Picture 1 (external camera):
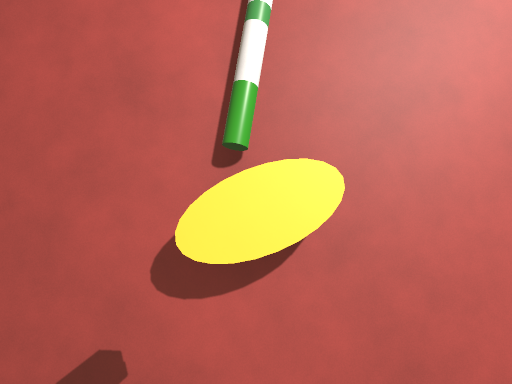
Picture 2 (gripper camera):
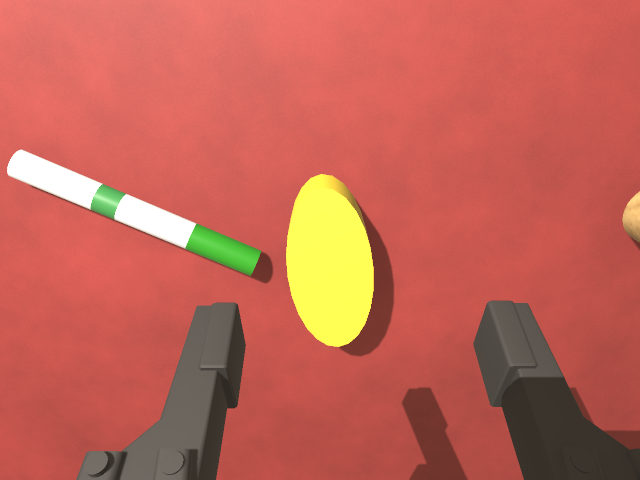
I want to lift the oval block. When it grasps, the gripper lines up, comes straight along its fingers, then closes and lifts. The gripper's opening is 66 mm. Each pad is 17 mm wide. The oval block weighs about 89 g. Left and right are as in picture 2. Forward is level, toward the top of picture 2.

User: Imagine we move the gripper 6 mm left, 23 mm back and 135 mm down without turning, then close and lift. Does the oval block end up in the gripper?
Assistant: Yes

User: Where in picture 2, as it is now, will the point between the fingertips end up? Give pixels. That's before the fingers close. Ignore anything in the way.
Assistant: (329, 228)

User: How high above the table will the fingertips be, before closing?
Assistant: 15 mm

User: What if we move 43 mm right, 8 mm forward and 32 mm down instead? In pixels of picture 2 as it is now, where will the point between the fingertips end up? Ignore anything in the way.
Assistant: (483, 252)

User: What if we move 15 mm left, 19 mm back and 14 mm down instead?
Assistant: (307, 350)
